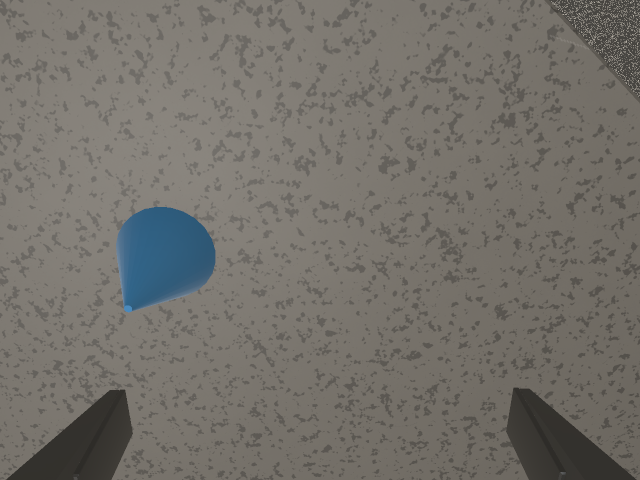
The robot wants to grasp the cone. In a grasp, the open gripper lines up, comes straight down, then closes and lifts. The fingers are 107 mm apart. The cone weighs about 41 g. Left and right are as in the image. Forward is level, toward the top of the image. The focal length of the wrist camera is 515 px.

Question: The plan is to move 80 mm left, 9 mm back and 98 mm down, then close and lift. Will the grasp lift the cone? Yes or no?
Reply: Yes
